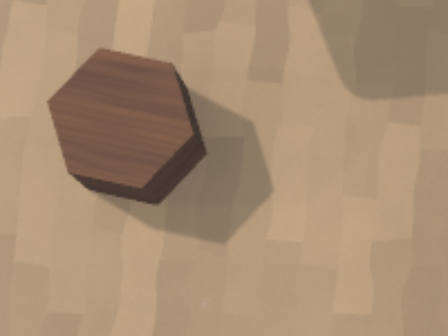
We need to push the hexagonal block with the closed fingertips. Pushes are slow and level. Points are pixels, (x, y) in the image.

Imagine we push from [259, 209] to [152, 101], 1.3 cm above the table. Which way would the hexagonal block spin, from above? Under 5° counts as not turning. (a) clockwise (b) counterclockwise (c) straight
b
